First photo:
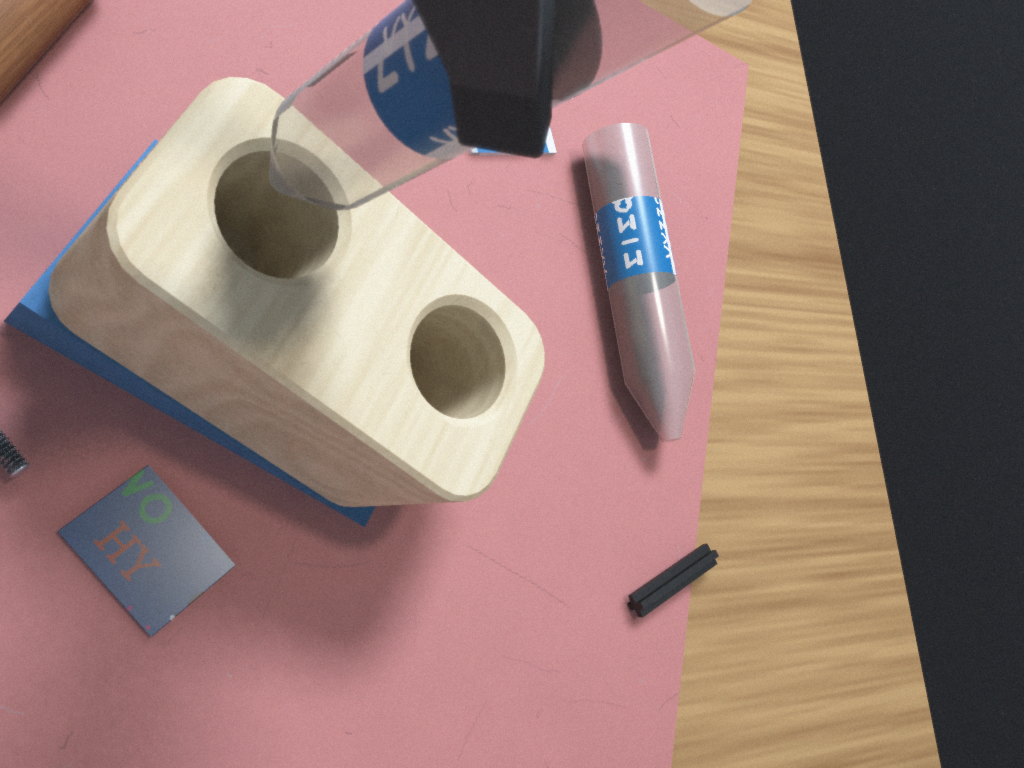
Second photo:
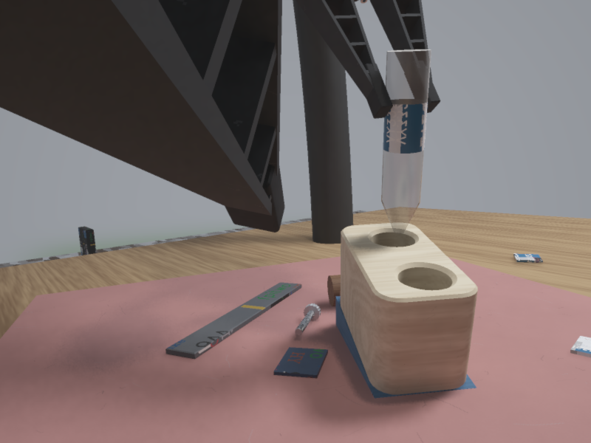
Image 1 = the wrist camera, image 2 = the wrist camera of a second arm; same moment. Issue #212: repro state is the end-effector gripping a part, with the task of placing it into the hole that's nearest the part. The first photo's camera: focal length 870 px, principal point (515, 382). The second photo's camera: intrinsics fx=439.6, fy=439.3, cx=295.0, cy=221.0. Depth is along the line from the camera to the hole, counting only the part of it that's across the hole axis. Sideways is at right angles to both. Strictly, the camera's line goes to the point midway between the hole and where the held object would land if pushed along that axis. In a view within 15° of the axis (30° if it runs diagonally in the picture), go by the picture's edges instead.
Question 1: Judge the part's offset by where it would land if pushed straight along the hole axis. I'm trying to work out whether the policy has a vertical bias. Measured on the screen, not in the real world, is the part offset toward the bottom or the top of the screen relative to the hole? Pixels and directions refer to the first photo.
Top

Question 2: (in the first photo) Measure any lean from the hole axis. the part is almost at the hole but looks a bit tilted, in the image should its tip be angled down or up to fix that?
its tip should be angled down.
